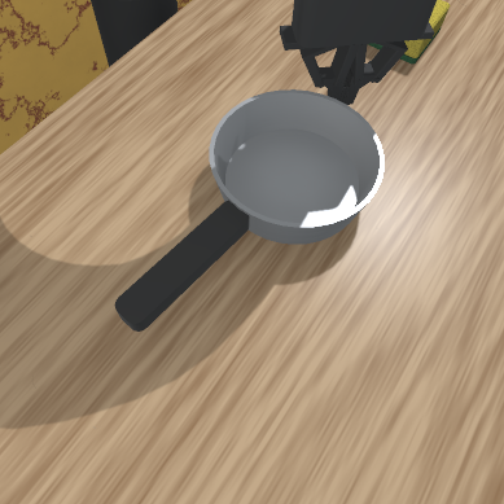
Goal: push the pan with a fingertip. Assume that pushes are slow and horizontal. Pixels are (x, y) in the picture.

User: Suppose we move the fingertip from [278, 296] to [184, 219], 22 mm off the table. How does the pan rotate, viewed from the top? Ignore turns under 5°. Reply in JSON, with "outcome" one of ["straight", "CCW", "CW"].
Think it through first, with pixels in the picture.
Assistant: In the picture, it goes mostly left.
The center of mass is at [286, 178]. Projected to the push's height, it's at [287, 171].
The push's line passes below the center of mass.
Pushing left, below the center of mass, turns it clockwise.
Answer: {"outcome": "CW"}
